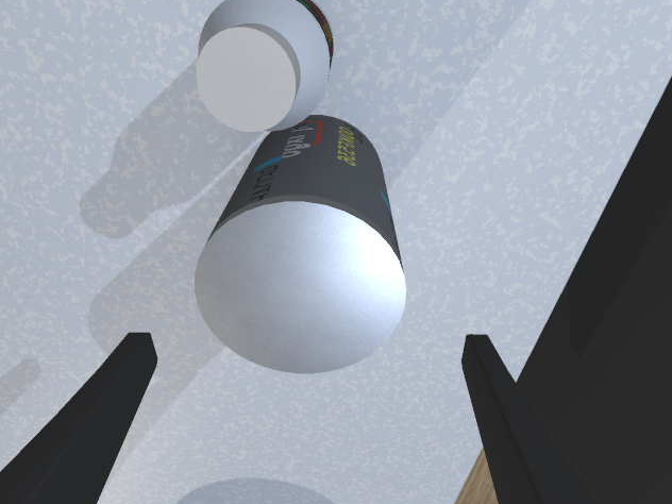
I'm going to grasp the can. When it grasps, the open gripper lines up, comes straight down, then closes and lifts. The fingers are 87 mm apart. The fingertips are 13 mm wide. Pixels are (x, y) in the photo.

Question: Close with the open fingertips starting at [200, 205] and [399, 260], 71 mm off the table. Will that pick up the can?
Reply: Yes
